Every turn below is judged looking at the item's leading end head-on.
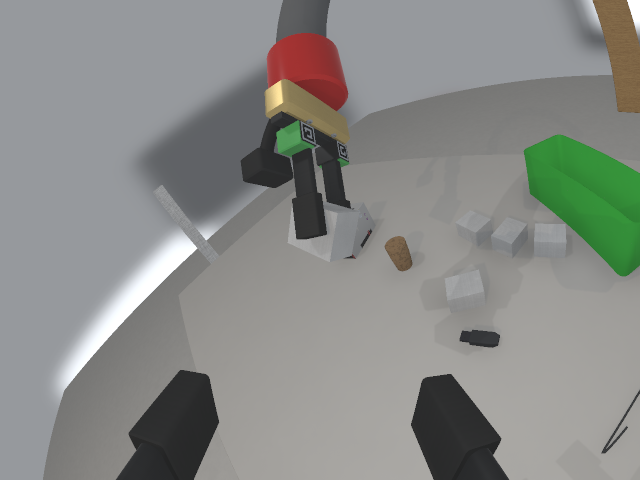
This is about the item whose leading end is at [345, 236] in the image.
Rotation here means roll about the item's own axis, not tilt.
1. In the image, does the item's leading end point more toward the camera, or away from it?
Toward
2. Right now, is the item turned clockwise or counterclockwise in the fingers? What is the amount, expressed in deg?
Counterclockwise, 9°
